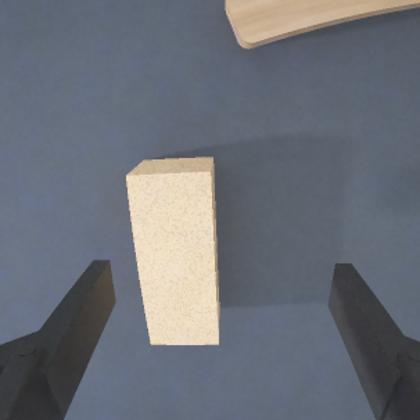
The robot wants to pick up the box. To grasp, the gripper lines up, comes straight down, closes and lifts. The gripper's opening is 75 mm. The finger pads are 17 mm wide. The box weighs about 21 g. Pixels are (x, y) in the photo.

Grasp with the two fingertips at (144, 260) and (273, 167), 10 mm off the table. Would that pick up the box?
No
